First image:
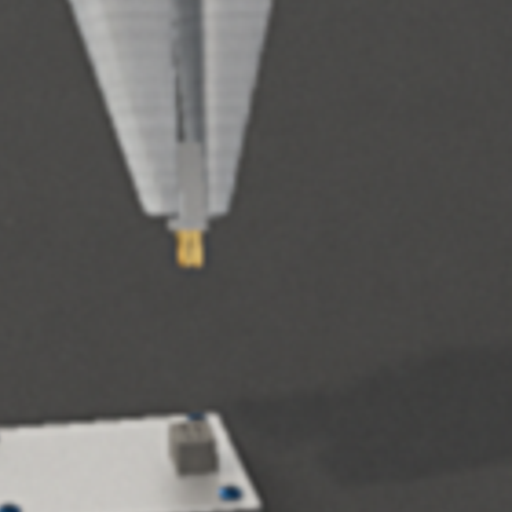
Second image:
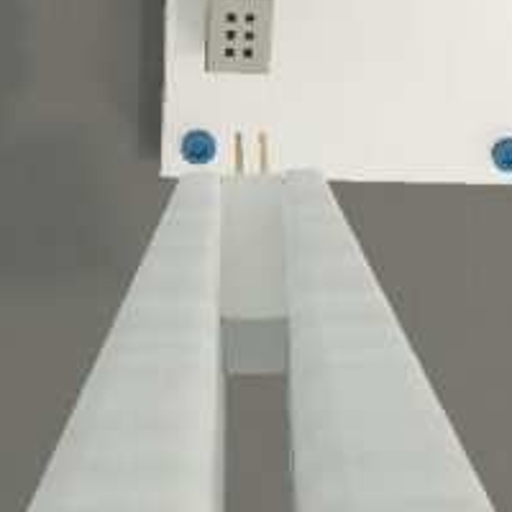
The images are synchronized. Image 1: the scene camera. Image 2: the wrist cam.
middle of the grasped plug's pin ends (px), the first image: (190, 264)
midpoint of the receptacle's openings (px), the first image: (192, 430)
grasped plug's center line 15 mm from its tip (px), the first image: (185, 192)
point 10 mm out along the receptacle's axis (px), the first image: (191, 388)
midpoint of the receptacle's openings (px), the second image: (239, 35)
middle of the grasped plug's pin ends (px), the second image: (251, 151)
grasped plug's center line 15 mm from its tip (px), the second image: (253, 259)
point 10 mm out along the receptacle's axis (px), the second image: (242, 61)
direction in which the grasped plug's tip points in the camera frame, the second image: [-0.03, -0.60, 0.80]
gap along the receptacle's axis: 38.8 mm
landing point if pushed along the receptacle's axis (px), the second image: (237, 31)
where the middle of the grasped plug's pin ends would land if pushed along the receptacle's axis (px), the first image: (194, 431)
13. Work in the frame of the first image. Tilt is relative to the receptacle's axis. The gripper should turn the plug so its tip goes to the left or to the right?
So the tip goes to the left.
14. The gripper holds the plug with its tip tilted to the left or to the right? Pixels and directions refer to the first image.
The tip is tilted to the right.
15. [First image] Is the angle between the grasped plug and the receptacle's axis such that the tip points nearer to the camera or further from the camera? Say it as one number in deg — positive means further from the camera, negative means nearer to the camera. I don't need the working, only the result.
-19
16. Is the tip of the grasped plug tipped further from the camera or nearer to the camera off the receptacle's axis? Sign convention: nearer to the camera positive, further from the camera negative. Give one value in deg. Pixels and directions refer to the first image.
19
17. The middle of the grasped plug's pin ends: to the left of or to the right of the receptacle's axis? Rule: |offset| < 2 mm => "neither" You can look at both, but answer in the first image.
neither
